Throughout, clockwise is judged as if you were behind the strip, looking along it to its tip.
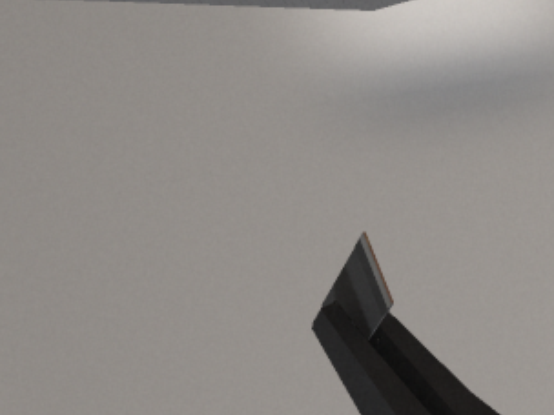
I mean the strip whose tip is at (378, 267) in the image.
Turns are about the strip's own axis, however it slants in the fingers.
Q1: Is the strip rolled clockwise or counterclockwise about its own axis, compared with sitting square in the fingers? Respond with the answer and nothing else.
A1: Counterclockwise
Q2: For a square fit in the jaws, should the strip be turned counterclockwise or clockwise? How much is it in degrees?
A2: 17° clockwise
